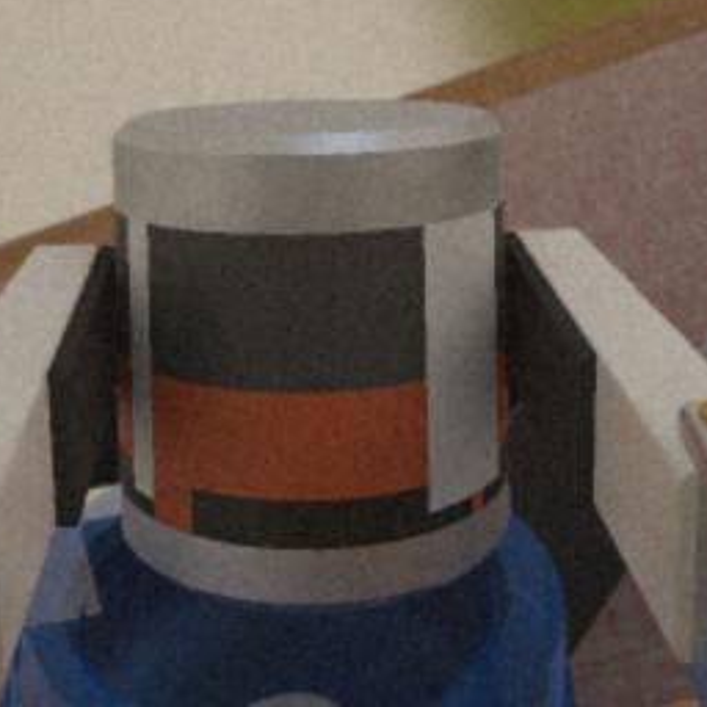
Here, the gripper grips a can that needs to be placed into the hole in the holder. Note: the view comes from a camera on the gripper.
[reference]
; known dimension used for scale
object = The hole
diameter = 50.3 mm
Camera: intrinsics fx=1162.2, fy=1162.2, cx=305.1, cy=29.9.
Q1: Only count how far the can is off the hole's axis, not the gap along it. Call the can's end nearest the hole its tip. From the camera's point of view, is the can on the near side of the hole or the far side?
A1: The far side.

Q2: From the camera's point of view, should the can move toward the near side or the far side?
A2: Toward the near side.

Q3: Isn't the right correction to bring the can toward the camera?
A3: Yes

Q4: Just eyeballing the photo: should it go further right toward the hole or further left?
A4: It should go further left.

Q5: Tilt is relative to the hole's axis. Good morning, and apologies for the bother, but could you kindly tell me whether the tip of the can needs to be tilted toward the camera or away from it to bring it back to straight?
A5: Away
